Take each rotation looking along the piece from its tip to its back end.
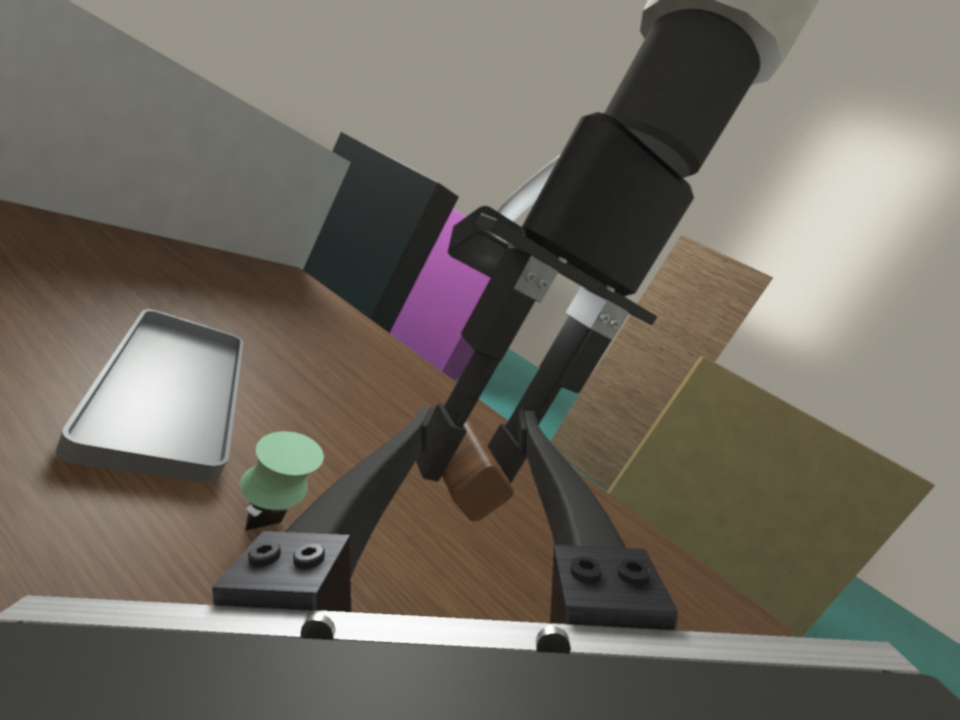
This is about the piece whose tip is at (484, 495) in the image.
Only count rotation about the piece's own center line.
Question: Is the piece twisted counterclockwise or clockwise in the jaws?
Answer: Clockwise
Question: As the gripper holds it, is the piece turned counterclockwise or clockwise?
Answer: Clockwise
